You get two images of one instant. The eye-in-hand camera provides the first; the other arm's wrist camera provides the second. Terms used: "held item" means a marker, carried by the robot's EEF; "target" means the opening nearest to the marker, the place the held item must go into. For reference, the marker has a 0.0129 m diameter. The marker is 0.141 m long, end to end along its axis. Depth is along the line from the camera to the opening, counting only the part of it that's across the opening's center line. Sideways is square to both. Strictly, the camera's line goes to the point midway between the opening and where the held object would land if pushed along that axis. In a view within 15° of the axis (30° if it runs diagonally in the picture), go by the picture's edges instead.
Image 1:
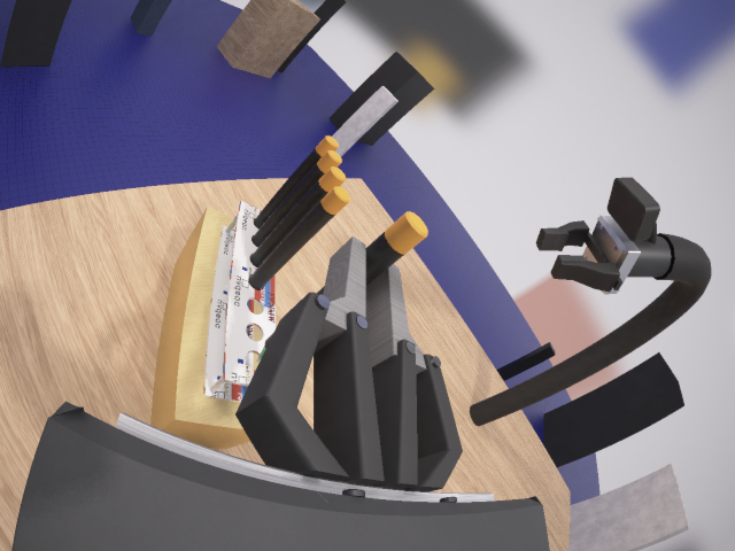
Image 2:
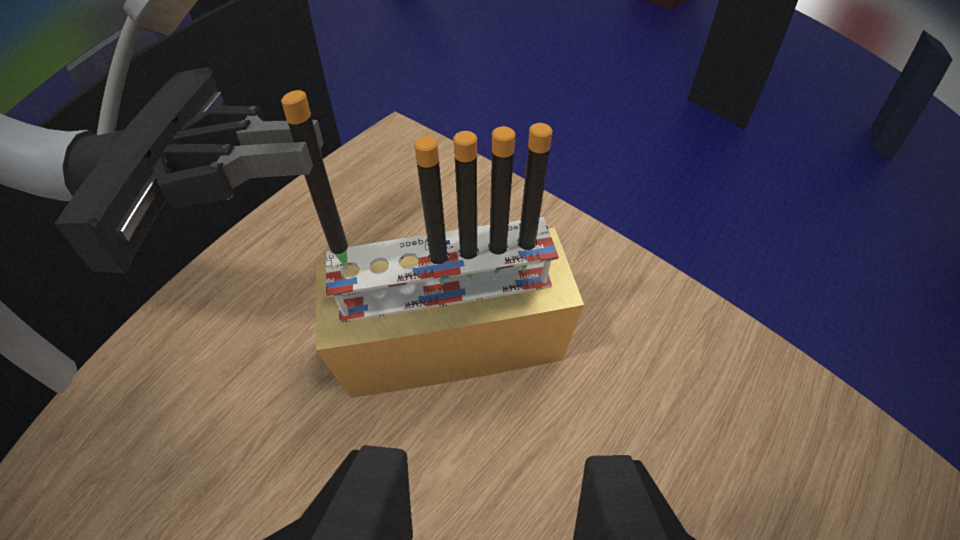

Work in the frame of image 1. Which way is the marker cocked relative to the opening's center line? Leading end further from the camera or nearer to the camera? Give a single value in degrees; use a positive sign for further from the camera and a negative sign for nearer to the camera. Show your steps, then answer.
If it were straight, the marker would be seen about 35° from end-on
It's seen about 35° from end-on
Its tail end leans 35 - 35 = 0°
Answer: 0
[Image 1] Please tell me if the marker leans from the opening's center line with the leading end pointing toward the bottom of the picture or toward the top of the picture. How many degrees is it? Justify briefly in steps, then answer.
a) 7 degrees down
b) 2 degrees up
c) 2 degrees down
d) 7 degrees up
Leading end at (257, 360)
50 mm back along its center line: (296, 327)
If it were straight, that would be at (299, 329)
The difference has a component of 3.5 px toward the top of the picture
At about 1.81 px/mm, that's 3.5 / 1.81 = 1.9 mm
Its tail end leans asin(1.9 / 50) = 2° that way, so its leading end points toward the bottom of the picture
Answer: c
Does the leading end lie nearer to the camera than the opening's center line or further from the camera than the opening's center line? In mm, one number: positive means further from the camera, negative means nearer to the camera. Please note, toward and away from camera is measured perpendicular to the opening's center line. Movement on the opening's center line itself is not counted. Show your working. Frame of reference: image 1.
Image 1: leading end at (257, 360), opening at (255, 360)
Image 2: leading end at (346, 268), opening at (349, 270)
Let g be the gap along the axis, d the offset away from image 1's camera, and s the offset downward in image 1
s ≈ 1.1 mm
In image 1 it looks 1.0 mm out along the axis: 0.58 g + 0.82 d = 1.0
In image 2 it looks 2.2 mm out along the axis: 0.62 g - 0.7 d - 0.36 s = 2.2
Solving: g = 3.1 mm, d = -1.0 mm
Answer: -1.0
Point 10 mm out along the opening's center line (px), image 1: (262, 355)
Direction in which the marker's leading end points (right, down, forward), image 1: [-0.65, 0.55, 0.52]
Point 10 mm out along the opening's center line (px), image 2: (346, 262)
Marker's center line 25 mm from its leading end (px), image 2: (338, 245)
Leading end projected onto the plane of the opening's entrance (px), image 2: (347, 270)
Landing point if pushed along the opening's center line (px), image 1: (255, 362)
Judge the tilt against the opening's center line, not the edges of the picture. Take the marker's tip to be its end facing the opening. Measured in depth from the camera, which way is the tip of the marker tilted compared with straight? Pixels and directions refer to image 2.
Toward the camera
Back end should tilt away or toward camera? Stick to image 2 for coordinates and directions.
toward
